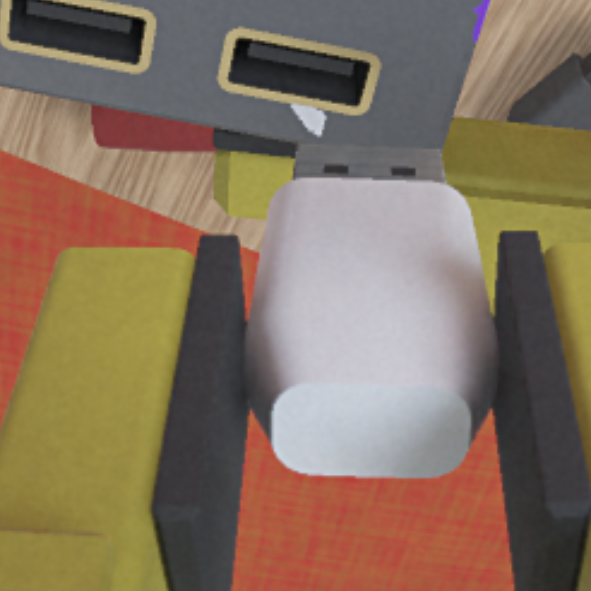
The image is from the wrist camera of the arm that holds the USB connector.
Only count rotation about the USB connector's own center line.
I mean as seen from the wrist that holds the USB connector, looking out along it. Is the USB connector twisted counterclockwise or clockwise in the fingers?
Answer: Clockwise
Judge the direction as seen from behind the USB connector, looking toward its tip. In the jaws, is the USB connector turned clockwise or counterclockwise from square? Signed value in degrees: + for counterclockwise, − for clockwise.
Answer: -3.1
